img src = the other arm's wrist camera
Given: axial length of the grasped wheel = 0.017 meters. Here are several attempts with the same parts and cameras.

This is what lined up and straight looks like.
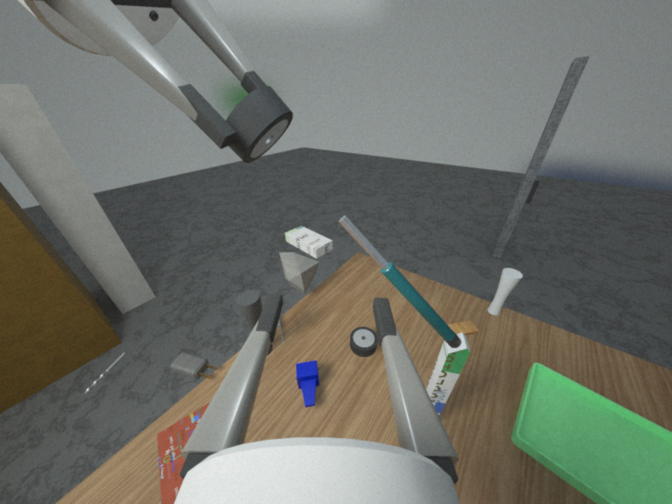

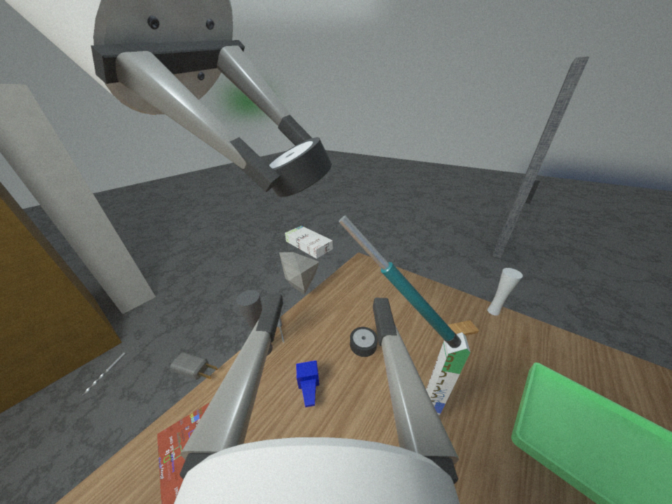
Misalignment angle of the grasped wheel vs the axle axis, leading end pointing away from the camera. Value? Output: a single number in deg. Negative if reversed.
+17

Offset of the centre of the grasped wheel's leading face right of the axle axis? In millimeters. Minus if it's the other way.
-1

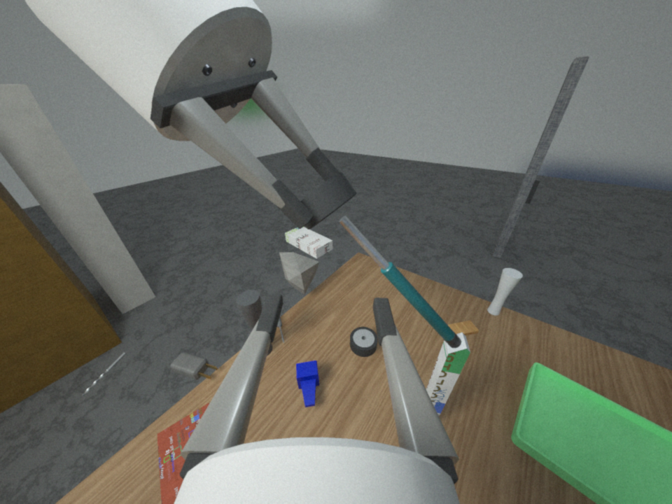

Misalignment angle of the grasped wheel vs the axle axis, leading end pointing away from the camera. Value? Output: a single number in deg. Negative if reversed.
-8

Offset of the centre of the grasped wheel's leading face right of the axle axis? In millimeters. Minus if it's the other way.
-2

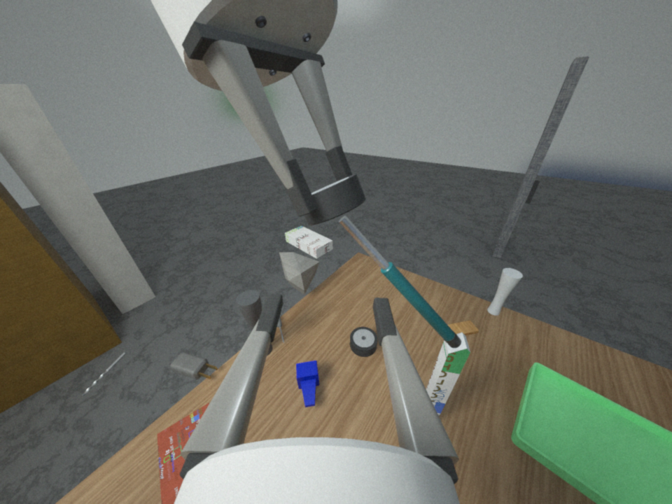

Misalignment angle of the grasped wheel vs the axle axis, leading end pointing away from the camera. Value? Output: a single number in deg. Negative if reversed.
-1

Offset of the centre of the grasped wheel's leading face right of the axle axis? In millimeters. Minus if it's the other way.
+1

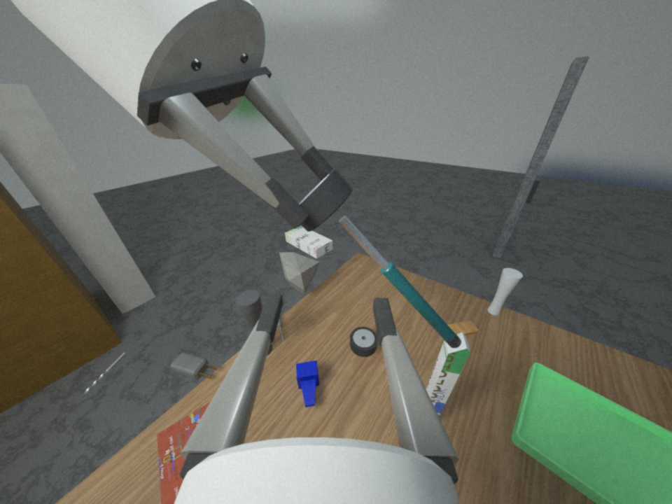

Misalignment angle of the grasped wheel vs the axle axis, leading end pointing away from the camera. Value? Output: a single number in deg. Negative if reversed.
-1

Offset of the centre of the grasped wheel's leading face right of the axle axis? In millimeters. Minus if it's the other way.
-2

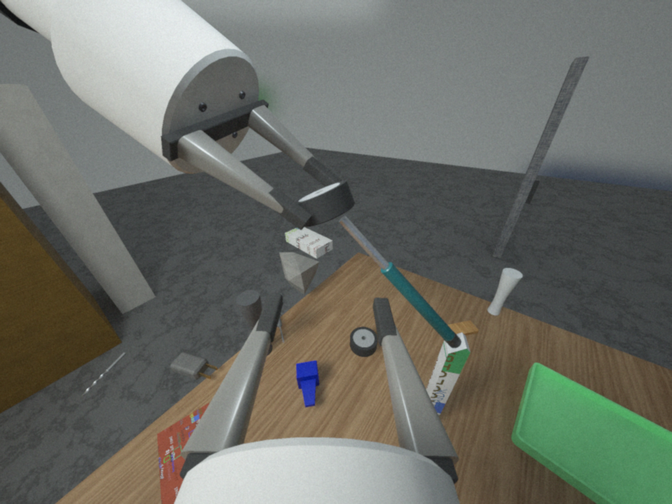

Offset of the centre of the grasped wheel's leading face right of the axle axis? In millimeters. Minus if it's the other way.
-5
